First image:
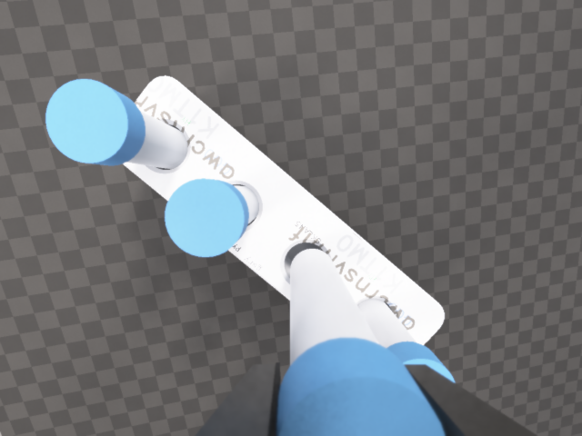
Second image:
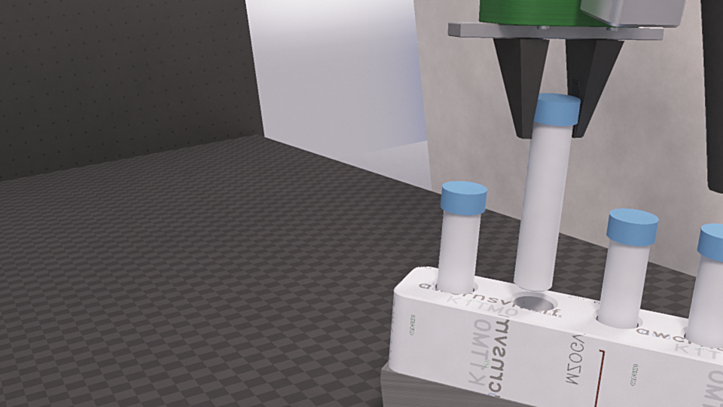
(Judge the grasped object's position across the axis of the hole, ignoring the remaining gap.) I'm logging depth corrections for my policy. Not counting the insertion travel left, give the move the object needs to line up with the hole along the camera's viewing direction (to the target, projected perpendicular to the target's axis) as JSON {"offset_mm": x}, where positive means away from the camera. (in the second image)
{"offset_mm": 1.1}
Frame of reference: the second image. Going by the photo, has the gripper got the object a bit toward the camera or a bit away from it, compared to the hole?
A bit toward the camera, 1.1 mm.
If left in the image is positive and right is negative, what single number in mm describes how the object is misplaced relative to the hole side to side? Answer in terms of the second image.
+1.7 mm
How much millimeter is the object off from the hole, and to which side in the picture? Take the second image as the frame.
1.7 mm to the left
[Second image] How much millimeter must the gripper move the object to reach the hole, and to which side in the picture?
1.7 mm to the right
